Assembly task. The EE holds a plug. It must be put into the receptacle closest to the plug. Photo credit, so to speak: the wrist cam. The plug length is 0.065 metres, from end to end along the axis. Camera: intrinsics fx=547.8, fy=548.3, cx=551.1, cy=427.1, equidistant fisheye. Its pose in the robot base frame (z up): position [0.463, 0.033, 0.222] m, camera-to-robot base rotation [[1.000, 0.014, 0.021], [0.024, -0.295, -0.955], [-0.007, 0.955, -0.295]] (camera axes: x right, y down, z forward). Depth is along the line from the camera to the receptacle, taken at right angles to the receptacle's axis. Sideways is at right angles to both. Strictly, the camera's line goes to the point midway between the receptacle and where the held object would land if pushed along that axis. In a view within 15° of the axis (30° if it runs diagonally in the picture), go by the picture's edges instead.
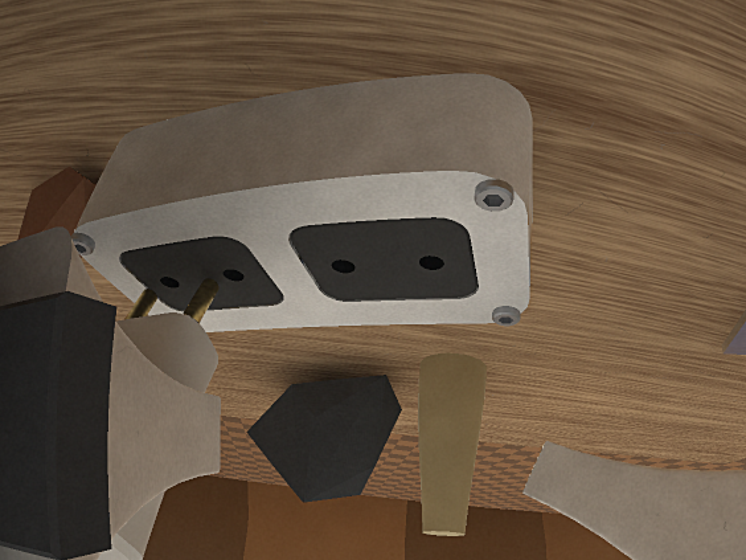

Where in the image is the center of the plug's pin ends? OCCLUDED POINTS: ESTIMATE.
[179, 289]

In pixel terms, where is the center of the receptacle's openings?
[200, 278]

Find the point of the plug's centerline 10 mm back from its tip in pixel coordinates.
[161, 318]

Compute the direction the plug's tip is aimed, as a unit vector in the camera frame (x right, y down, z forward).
[-0.03, -0.79, 0.61]

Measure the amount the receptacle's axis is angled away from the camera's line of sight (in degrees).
62.6

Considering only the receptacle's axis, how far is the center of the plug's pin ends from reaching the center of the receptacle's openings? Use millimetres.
2 mm

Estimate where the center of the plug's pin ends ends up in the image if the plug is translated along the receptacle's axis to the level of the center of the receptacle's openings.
[182, 282]

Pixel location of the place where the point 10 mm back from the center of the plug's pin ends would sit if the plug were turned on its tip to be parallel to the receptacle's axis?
[168, 327]

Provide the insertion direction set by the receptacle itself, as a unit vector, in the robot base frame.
[0.00, 0.00, -1.00]

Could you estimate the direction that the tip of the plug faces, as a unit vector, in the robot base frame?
[-0.03, -0.35, -0.94]

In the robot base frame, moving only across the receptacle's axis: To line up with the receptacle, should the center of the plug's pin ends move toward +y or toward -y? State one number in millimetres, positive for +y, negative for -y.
1

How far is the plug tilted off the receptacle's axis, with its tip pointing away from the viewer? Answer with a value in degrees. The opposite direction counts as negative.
16.8

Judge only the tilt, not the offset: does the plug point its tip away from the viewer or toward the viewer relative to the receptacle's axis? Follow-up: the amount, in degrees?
16.8° away

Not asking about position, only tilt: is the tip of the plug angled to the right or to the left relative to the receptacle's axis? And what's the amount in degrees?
12.4° right

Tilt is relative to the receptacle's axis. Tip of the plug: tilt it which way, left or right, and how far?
12.4° to the left

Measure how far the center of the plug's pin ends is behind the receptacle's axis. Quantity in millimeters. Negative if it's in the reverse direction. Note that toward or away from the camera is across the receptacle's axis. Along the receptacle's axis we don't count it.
4

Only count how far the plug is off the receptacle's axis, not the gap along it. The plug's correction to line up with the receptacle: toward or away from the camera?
Toward
